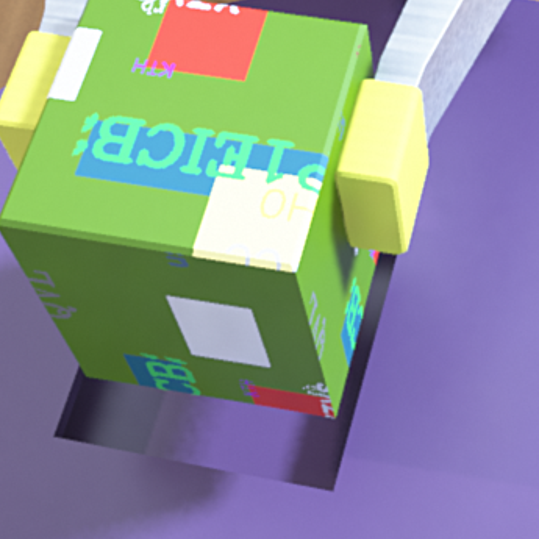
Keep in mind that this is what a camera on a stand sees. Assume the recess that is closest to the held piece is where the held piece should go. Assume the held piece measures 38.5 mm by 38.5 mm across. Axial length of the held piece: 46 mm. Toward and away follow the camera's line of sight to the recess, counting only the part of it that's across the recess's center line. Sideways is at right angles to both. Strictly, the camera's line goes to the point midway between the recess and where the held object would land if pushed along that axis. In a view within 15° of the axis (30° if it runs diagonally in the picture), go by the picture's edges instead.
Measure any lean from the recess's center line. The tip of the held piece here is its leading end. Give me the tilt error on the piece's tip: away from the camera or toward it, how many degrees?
Toward the camera, 2.1°

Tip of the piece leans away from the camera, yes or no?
No

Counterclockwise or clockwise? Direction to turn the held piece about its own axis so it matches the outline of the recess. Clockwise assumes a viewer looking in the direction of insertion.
clockwise

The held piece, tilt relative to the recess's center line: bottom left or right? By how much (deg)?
left, 3.0°

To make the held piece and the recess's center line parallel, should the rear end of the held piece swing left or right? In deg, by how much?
left, 3.0°
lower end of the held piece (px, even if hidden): (244, 287)
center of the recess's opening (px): (233, 331)
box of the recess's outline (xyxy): [53, 186, 403, 491]
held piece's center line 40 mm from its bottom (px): (195, 143)
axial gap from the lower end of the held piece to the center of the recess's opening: 13.9 mm
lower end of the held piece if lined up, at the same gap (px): (215, 295)
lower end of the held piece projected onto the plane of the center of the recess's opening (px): (261, 323)
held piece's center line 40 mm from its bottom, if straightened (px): (185, 158)
